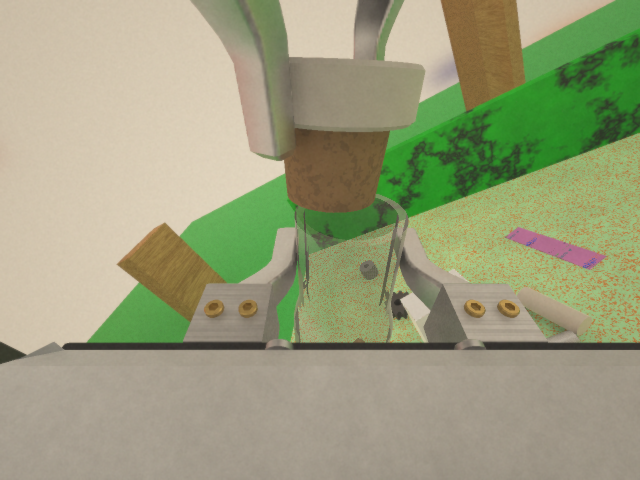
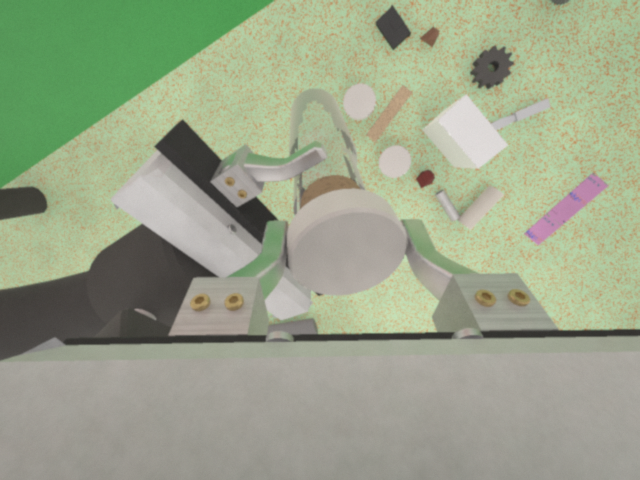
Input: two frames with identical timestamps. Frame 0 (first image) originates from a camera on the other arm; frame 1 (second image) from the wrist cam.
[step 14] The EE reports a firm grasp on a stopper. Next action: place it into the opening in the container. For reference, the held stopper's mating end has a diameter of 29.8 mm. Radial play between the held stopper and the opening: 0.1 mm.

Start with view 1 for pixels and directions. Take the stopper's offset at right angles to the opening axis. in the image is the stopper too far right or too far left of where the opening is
too far left
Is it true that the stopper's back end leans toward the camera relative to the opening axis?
No
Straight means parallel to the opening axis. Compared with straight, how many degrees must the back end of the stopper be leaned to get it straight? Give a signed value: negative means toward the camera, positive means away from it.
-4°
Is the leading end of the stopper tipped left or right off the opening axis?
Left
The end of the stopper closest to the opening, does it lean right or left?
It leans left.
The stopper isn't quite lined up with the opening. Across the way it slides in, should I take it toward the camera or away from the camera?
toward
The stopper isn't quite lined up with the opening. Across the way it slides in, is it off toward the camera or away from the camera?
away
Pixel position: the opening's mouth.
x=350, y=213
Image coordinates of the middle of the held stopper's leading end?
x=331, y=193
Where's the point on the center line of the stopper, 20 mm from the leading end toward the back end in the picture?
x=335, y=125
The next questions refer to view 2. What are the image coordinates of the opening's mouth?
x=331, y=209
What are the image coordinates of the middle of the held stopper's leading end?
x=331, y=203
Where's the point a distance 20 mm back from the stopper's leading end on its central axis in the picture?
x=340, y=232
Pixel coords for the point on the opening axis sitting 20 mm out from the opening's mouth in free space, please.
x=336, y=237
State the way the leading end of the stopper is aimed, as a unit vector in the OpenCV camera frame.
[-0.14, -0.66, 0.74]
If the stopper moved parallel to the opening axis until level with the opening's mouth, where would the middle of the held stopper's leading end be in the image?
x=330, y=196
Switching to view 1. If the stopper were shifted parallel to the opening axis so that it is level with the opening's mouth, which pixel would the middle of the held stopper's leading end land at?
x=330, y=208
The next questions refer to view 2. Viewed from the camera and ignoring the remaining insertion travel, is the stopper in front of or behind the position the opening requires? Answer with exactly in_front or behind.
in_front
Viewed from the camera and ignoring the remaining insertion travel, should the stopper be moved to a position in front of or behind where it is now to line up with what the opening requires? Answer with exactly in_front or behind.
behind
